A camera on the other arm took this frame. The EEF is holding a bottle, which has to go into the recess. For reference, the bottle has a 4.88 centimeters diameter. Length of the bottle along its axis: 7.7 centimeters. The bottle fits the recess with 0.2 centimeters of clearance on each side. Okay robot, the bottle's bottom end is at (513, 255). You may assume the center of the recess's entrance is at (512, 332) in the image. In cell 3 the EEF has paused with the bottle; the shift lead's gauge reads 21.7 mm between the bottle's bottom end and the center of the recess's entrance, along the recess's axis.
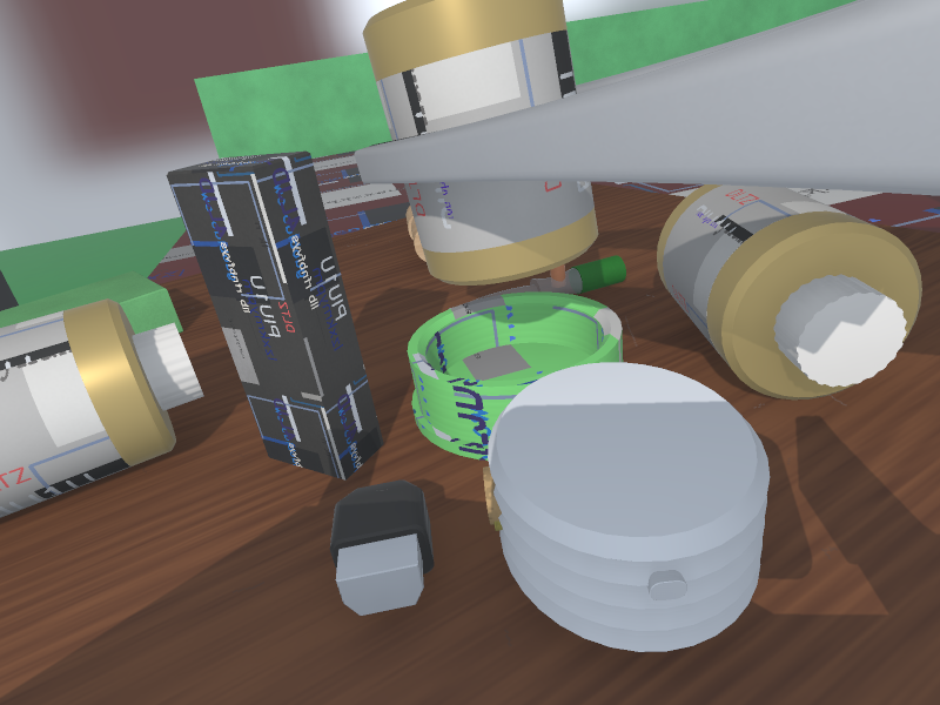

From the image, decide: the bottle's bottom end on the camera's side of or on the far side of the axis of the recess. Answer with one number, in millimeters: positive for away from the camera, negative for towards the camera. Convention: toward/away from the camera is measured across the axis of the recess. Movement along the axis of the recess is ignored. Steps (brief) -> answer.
Lower end at (513, 255), recess at (512, 332)
Gap along the axis ≈ 21.7 mm
Pushed straight in, it lands at (520, 324)
Its miss has a component of 6.6 px away from the camera
Scale that way ≈ 1.39 px/mm
Offset = 6.6 / 1.39 = 4.7 mm
Answer: 4.7
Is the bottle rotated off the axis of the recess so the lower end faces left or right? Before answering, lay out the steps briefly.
Lower end at (513, 255)
50 mm back along its center line: (472, 67)
If it were straight, that would be at (491, 62)
The difference has a component of 19.5 px left
At about 4.01 px/mm, that's 19.5 / 4.01 = 4.9 mm
Its top leans asin(4.9 / 50) = 6° that way, so its lower end points right
Answer: Right
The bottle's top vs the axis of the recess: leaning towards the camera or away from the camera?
Away
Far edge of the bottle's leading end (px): (510, 236)
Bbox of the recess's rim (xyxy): [424, 297, 603, 376]
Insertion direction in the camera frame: [0.14, 0.88, 0.44]
